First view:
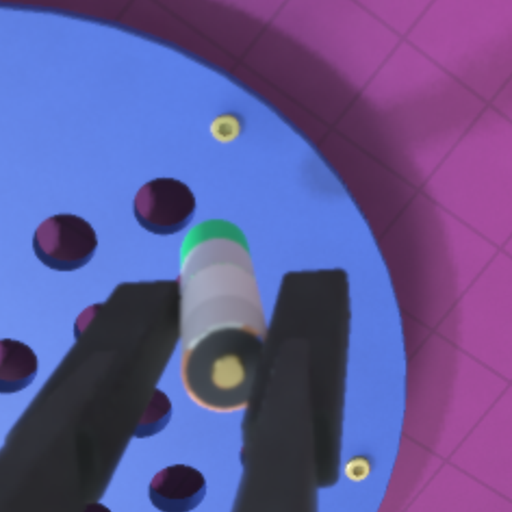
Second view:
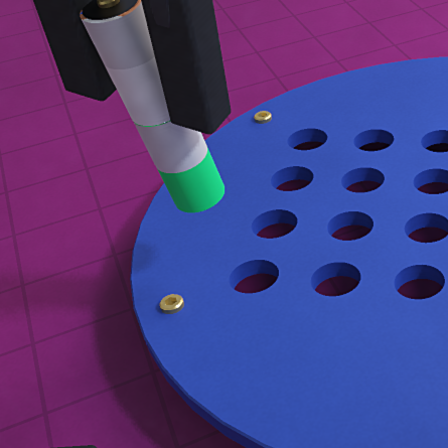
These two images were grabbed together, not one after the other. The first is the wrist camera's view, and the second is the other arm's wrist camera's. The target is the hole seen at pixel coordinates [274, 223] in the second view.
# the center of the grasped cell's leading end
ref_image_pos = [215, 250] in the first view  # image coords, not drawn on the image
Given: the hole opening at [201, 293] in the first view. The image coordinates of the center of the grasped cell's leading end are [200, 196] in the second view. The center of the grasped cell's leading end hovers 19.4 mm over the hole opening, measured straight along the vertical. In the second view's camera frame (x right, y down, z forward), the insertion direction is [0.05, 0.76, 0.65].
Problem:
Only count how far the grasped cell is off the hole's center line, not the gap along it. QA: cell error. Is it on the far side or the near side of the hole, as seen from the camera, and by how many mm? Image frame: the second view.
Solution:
Near side, 10.5 mm
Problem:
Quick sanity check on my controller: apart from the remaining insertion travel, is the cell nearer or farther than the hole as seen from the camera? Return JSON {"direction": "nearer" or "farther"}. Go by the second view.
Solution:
{"direction": "nearer"}
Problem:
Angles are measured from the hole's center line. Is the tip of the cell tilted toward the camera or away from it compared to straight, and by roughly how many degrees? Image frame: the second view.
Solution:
Away from the camera, 4°
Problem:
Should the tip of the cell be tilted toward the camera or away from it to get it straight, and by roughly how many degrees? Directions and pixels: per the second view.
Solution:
Toward the camera, 4°
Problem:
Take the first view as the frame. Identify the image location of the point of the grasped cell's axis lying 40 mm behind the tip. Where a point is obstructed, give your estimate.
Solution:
[226, 354]
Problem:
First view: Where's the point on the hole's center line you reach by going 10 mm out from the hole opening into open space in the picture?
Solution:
[199, 321]
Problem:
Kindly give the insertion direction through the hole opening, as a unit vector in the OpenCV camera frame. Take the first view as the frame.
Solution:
[-0.17, -0.22, 0.96]
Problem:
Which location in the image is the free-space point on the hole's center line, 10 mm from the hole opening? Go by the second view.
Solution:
[266, 189]
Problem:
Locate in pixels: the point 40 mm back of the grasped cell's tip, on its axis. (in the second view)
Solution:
[119, 25]
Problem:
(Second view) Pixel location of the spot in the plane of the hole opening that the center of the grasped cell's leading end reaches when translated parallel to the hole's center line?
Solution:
[220, 266]
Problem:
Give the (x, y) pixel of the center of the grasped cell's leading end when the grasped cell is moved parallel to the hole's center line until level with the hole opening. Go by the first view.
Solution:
[215, 204]
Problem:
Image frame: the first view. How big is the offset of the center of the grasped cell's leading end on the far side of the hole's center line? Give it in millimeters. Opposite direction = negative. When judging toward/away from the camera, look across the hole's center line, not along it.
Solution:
-17.3
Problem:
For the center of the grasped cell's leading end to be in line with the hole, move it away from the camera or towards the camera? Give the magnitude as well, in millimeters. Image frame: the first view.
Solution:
away, 17.3 mm
